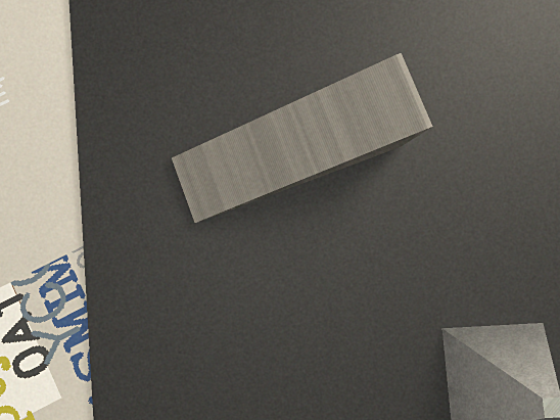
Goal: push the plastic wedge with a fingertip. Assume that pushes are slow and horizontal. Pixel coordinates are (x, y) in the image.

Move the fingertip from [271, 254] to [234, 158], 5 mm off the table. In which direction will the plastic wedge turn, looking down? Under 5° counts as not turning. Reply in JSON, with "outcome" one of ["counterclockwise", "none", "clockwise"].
{"outcome": "clockwise"}
